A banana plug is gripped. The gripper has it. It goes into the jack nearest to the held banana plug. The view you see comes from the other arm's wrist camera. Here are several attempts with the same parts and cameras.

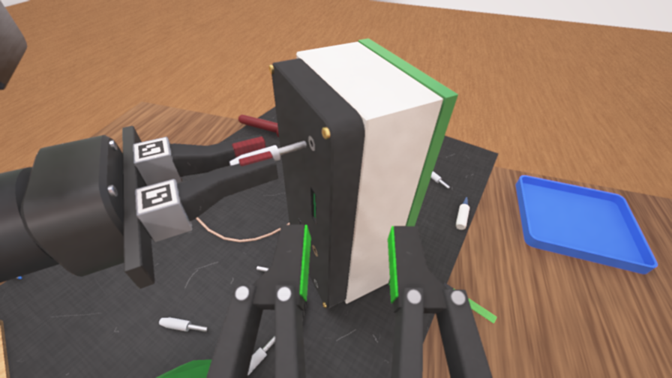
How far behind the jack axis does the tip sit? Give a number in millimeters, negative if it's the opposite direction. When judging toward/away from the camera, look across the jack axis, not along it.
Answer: 3.5
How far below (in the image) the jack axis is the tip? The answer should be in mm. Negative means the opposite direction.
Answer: -0.6
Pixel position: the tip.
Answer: [305, 143]
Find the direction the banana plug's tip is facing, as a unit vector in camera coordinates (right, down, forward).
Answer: [0.86, -0.33, 0.39]

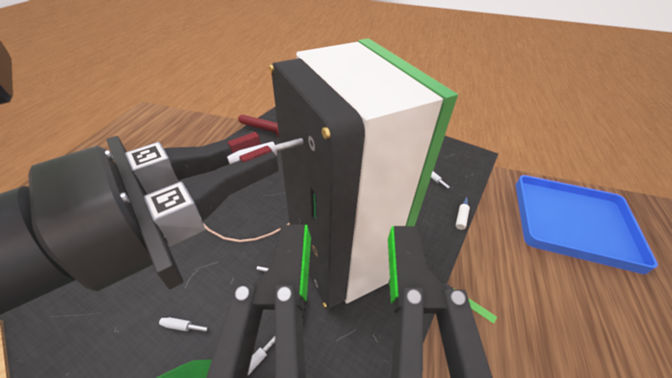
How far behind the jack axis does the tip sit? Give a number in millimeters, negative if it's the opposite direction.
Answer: 7.5
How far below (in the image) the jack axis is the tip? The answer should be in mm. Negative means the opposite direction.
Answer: -2.7
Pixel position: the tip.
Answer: [303, 141]
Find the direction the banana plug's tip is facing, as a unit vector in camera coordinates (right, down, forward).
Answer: [0.88, -0.31, 0.35]

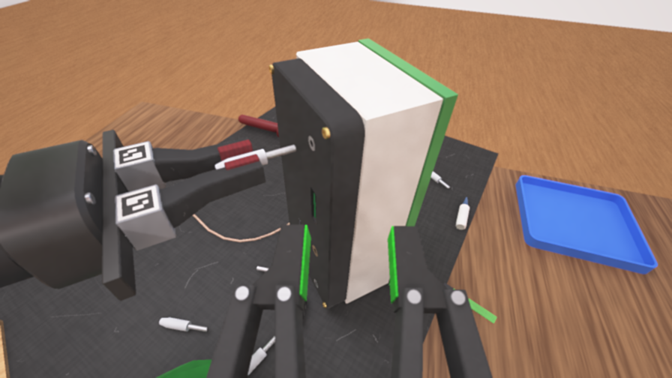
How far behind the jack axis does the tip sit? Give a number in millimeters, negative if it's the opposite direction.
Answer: 0.0
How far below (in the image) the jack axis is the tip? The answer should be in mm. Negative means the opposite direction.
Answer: 0.0
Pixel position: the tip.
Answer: [295, 148]
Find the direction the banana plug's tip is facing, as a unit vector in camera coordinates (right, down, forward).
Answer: [0.88, -0.31, 0.35]

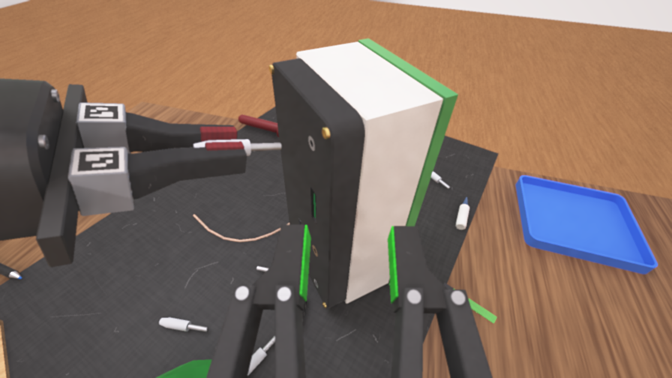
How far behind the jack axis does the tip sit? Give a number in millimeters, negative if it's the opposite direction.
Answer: -2.4
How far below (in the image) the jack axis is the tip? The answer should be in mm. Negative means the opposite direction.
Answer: -3.0
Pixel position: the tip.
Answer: [281, 146]
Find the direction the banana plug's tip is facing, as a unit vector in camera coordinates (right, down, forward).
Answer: [0.86, -0.11, 0.50]

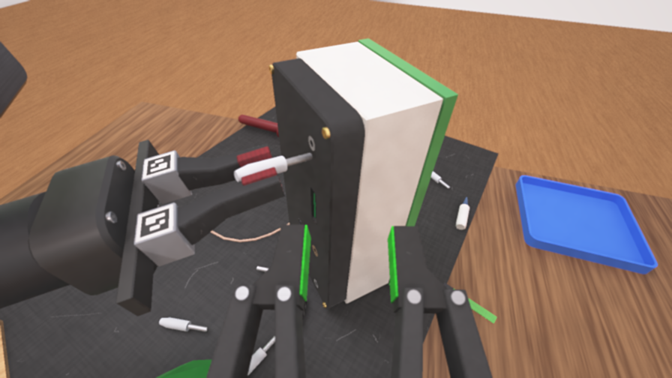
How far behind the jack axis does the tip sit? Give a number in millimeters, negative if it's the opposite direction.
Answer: -4.0
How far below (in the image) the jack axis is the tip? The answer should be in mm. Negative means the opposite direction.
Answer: 6.9
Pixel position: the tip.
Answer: [311, 156]
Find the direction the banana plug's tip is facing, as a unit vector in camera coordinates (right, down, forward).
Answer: [0.79, -0.28, 0.54]

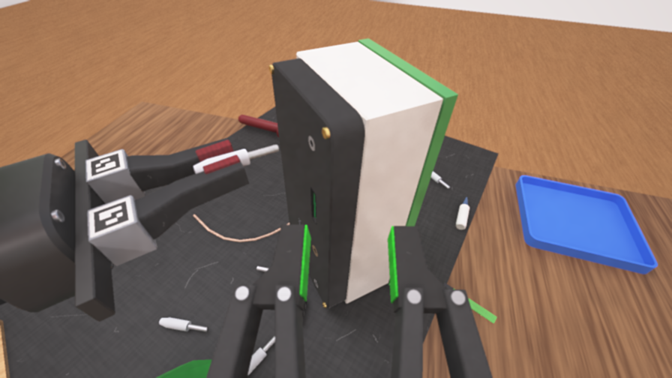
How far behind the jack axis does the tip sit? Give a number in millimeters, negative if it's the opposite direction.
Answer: -2.0
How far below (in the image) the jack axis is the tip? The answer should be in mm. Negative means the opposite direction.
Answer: -2.7
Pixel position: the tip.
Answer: [278, 147]
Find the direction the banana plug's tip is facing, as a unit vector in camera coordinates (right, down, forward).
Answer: [0.83, -0.32, 0.45]

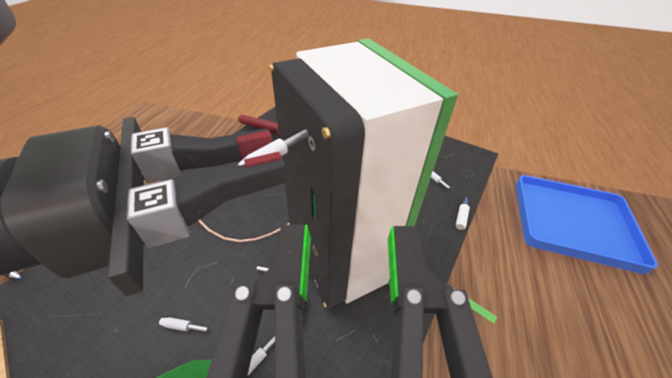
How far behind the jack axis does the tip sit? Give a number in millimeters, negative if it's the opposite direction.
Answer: -4.5
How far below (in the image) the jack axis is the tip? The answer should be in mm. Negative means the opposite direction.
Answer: -6.6
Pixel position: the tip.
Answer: [307, 132]
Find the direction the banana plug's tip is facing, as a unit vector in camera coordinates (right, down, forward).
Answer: [0.68, -0.50, 0.54]

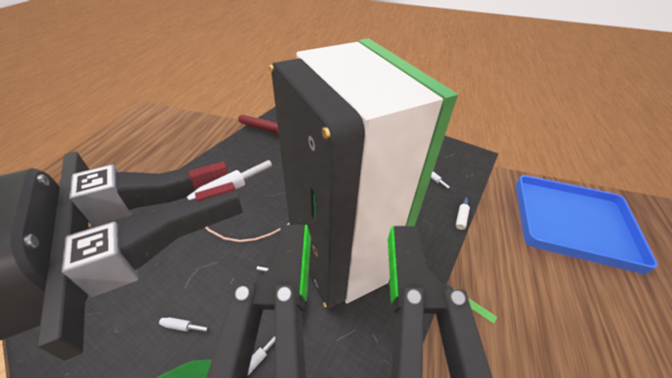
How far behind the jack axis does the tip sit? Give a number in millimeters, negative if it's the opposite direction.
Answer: -6.4
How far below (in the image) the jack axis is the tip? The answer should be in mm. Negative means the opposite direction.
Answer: 4.2
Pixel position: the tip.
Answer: [270, 163]
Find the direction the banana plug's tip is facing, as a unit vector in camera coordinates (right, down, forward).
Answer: [0.75, -0.45, 0.48]
